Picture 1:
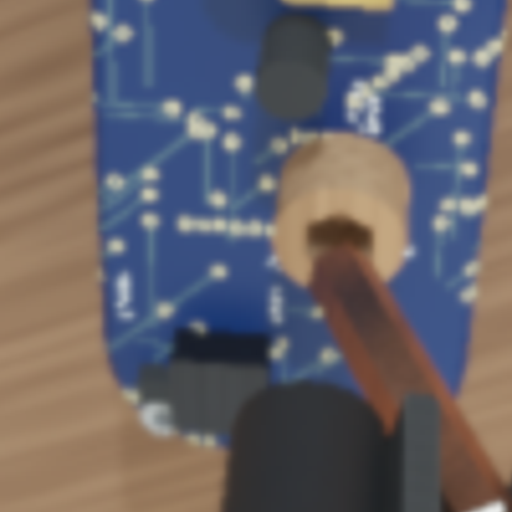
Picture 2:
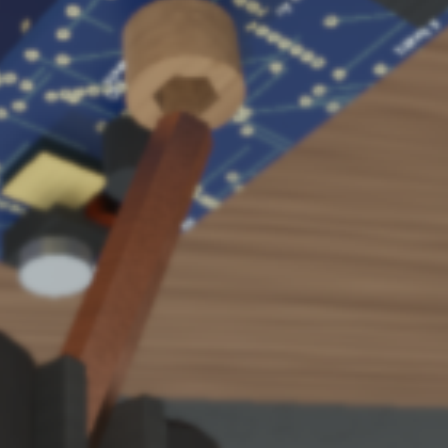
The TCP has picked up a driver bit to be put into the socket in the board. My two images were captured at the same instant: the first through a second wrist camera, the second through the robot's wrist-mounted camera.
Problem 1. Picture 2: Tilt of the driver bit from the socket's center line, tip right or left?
Right
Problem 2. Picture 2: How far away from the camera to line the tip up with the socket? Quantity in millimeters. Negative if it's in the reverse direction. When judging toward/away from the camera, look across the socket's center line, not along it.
0.0
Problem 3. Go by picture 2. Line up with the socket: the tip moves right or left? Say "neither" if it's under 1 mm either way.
neither
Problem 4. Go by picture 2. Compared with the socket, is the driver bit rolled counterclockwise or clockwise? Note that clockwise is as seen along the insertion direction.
Clockwise
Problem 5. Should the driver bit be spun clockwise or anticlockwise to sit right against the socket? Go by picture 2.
anticlockwise
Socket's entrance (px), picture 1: [339, 242]
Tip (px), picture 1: [338, 272]
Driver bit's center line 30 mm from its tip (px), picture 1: [458, 487]
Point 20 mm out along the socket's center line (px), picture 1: [323, 420]
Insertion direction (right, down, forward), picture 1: [-0.02, -0.56, 0.83]
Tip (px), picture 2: [187, 128]
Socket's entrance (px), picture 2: [185, 96]
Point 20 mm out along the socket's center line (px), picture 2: [205, 288]
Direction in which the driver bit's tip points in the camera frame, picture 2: [0.34, -0.81, 0.49]
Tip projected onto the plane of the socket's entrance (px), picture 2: [183, 96]
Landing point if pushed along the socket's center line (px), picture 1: [341, 241]
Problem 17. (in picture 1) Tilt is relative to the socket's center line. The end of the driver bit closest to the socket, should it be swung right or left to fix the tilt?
It should be swung right.
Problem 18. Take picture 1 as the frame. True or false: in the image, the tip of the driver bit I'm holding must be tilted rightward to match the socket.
True
